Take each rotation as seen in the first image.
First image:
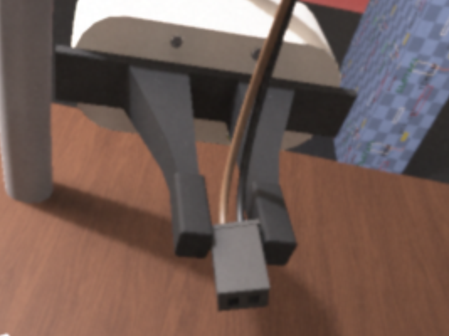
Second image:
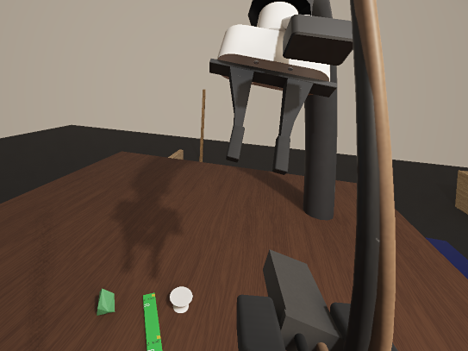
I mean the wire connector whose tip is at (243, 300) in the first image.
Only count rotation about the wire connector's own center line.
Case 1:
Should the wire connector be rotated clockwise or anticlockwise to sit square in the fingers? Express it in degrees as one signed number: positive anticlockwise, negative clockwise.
-17.2
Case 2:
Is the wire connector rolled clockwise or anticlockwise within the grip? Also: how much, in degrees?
anticlockwise, 17.2°
